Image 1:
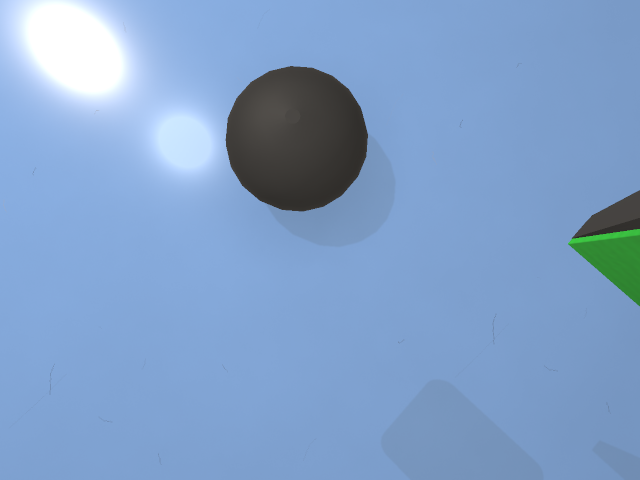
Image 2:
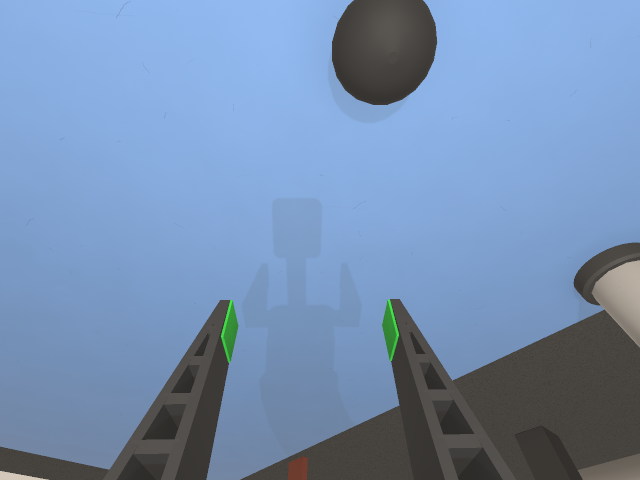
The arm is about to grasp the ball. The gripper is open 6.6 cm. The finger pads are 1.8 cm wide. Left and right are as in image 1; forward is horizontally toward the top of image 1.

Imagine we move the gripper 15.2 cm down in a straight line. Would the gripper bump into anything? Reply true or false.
false
